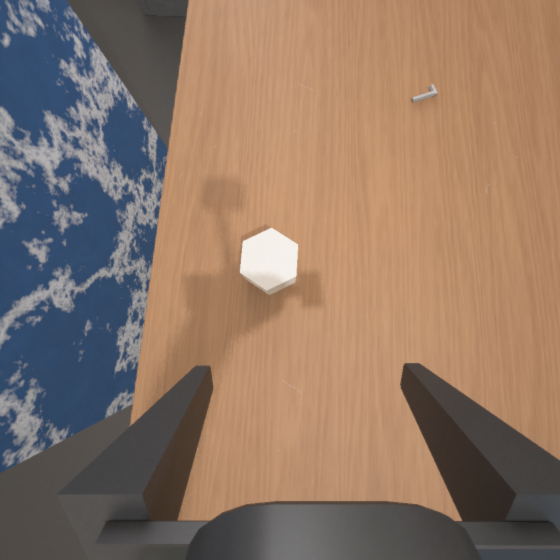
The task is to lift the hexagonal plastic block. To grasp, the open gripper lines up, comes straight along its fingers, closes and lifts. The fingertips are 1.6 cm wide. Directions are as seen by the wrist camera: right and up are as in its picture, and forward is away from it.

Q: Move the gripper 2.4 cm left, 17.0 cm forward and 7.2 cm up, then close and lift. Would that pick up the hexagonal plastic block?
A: Yes.

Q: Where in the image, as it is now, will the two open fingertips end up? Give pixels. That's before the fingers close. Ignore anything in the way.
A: (228, 262) and (314, 261)

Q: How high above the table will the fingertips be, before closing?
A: 1.6 cm
